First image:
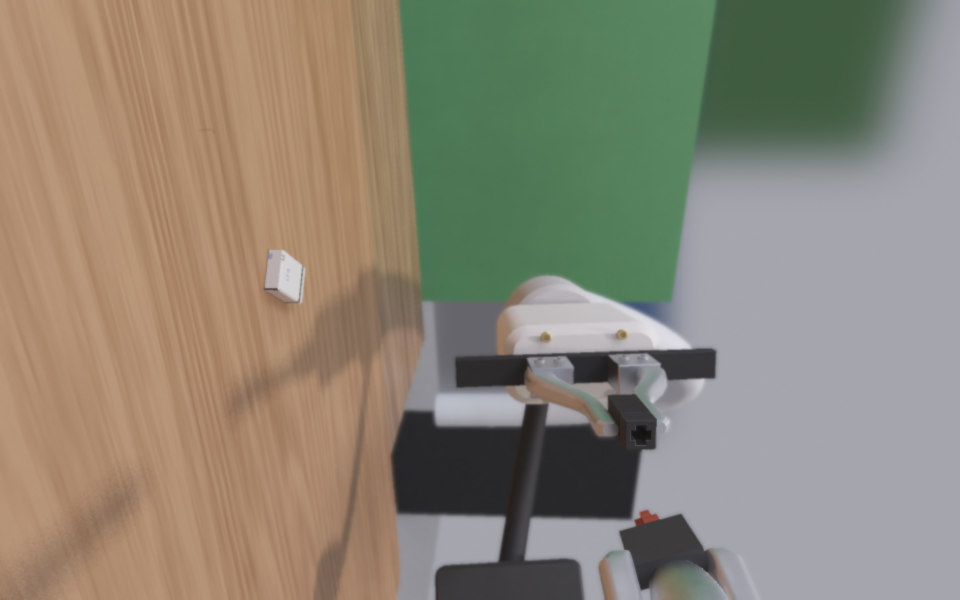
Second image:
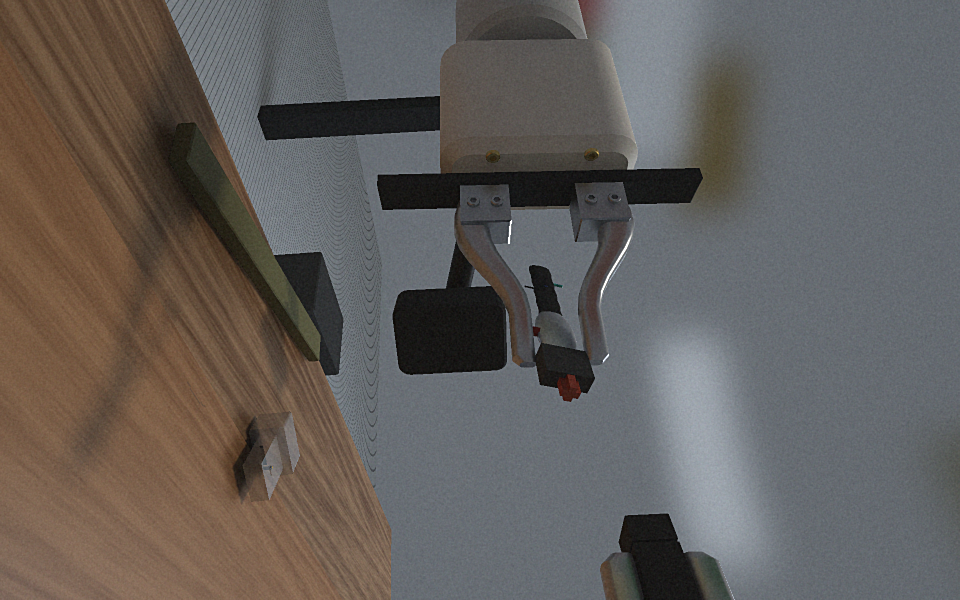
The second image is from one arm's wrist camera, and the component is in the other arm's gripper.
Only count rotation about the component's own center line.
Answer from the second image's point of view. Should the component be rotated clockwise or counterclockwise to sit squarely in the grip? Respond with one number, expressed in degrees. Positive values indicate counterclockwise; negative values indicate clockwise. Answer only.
+15.8
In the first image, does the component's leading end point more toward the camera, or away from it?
away
